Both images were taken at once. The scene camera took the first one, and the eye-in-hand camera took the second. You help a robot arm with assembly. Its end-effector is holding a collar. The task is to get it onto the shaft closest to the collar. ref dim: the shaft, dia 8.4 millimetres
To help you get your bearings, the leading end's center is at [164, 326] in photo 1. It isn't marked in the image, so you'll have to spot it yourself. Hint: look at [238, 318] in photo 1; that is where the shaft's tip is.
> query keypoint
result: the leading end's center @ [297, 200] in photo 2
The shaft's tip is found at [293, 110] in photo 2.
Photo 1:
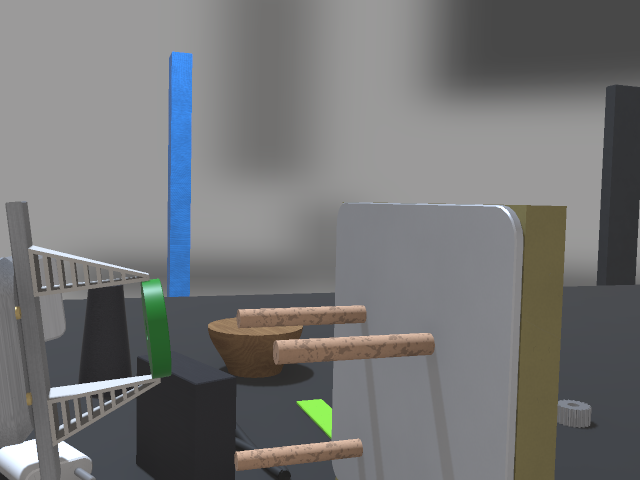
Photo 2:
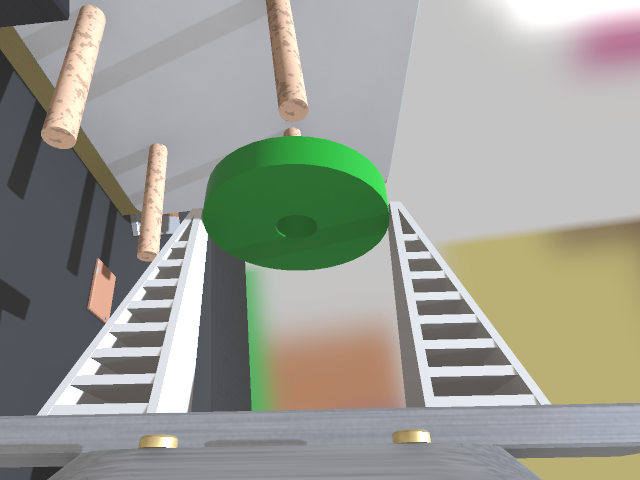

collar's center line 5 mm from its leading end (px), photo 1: [153, 328]
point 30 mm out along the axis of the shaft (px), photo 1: [170, 321]
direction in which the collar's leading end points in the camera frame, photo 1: [0.94, -0.11, 0.31]
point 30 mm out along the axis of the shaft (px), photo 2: [305, 193]
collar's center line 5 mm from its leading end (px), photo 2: [296, 217]
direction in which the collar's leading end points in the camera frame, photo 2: [-0.01, -0.85, 0.53]
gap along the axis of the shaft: 32.4 mm
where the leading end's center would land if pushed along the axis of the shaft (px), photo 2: [285, 110]
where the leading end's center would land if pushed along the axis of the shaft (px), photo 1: [238, 323]
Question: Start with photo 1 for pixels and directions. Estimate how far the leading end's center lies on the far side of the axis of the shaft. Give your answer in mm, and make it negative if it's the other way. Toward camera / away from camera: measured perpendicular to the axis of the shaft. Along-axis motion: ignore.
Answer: 0.9
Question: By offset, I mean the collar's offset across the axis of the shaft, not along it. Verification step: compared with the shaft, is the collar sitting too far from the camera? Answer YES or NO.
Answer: YES
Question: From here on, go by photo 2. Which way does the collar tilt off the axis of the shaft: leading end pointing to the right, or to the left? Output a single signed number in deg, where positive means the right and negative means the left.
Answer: 6
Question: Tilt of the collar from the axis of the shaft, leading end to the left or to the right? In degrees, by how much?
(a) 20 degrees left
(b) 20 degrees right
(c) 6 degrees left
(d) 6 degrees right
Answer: d
